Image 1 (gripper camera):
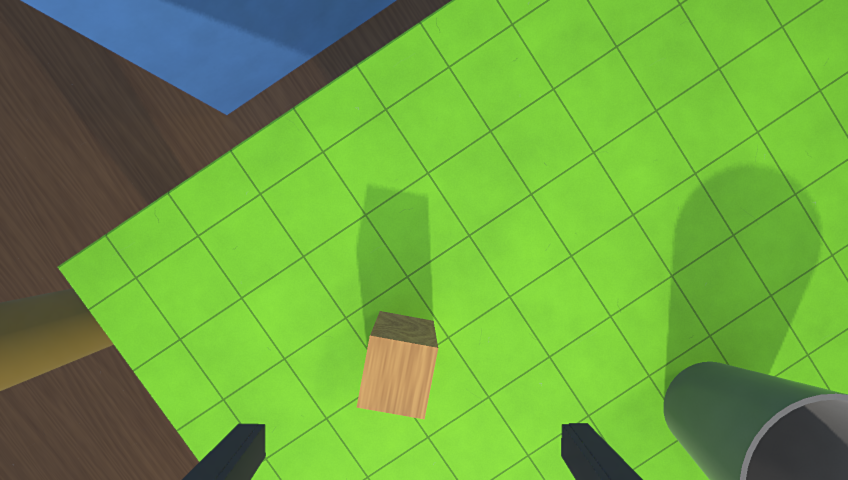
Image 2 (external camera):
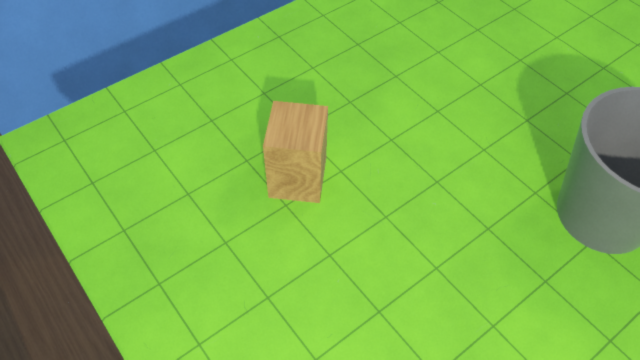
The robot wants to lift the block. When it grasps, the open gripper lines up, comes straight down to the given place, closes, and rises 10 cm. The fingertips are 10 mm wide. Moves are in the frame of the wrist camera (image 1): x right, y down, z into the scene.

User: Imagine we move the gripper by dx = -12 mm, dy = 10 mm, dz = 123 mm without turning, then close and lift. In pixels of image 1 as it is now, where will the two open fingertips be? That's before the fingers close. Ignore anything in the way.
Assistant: (325, 356) and (473, 357)

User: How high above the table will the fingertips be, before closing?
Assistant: 27 mm

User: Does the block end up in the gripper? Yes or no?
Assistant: Yes

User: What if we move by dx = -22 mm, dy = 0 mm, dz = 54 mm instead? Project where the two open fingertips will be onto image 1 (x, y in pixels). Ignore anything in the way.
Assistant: (264, 378) and (469, 378)

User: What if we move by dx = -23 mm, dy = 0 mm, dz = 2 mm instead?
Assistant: (195, 436) and (485, 435)

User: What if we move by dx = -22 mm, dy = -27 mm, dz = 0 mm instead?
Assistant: (195, 353) and (491, 353)

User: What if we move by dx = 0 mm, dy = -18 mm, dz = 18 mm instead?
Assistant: (286, 362) and (543, 363)

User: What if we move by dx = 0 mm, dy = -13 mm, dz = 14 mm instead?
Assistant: (282, 382) and (546, 383)

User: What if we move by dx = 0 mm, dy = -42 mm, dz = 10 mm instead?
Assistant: (278, 297) and (550, 298)

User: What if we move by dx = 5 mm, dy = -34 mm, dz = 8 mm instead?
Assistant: (291, 325) and (567, 326)

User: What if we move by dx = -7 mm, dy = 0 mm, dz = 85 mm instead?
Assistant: (318, 357) and (492, 358)
